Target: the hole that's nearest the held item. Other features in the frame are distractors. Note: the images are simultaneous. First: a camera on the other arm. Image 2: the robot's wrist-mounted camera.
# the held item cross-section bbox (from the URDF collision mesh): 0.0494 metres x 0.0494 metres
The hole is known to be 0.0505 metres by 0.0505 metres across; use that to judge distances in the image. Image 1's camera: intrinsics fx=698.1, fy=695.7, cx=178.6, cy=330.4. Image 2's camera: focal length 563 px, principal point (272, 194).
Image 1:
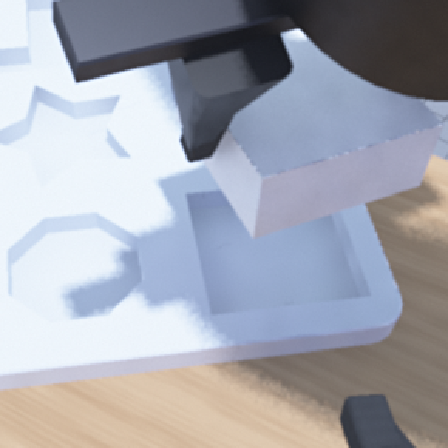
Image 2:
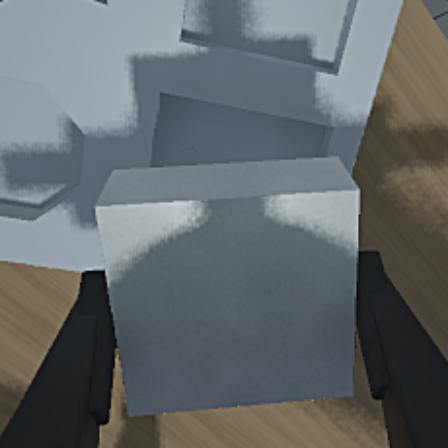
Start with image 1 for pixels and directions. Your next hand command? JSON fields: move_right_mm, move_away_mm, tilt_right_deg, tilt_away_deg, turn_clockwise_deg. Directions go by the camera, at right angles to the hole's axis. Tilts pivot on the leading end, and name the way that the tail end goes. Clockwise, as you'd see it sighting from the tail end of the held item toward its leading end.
{"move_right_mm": -0.4, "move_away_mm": 1.1, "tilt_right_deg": 1, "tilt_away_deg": -2, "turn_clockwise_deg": 14}
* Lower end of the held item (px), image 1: (293, 152)
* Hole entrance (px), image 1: (274, 242)
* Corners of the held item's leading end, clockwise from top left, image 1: (176, 120), (326, 80), (419, 186), (253, 239)
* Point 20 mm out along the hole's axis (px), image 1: (282, 199)
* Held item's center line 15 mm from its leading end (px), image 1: (301, 107)
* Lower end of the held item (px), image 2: (233, 262)
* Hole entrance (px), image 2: (231, 190)
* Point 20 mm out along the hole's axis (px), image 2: (233, 219)
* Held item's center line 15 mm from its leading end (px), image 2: (235, 296)
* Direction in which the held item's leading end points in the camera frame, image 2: [-0.09, -0.37, 0.93]
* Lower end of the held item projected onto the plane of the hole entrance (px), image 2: (231, 194)
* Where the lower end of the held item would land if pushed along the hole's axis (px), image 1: (274, 245)
